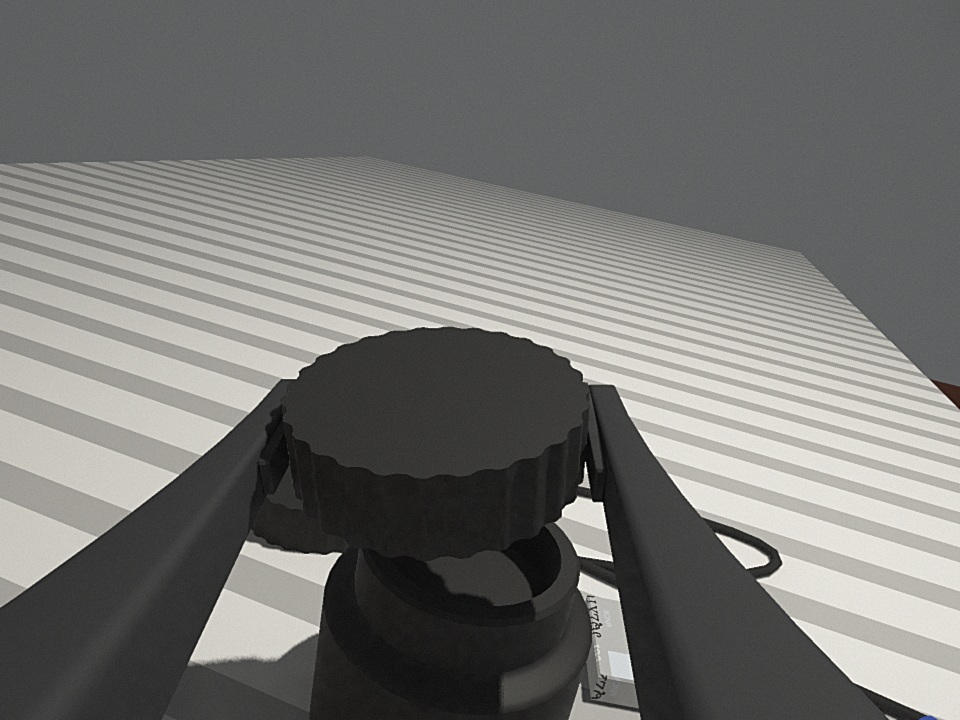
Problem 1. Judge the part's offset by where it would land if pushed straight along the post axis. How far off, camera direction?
12.0 mm too close to the camera.

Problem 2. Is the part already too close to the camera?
Yes

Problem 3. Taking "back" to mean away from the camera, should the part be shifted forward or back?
back

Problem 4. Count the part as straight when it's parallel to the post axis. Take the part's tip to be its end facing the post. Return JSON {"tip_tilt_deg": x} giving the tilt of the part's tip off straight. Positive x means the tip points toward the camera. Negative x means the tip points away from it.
{"tip_tilt_deg": -6.4}

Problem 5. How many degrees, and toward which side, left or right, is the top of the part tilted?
9.9 degrees, left

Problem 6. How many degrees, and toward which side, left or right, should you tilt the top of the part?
9.9 degrees, right

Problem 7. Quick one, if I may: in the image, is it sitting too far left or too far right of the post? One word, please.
left
